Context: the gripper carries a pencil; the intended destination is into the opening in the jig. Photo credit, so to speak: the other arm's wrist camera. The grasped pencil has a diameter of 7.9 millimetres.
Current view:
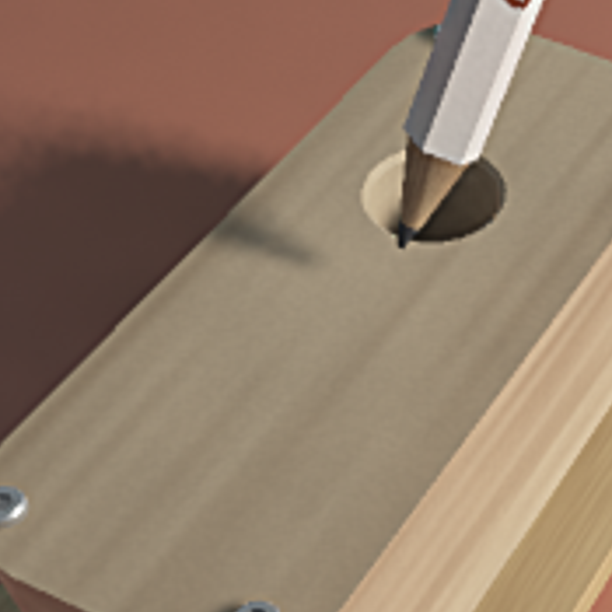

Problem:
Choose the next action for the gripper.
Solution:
Tilt the pencil's back end 27° to the left and 14° toward the viewer, pivoting on its bottom. Move the pencil 4.4 mm to the right and 13.1 mm away from the viewer. Then slide it straight in.
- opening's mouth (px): [434, 192]
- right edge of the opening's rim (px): [498, 186]
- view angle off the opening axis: 49°
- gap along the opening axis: 4.7 mm
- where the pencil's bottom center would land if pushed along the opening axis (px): [405, 279]
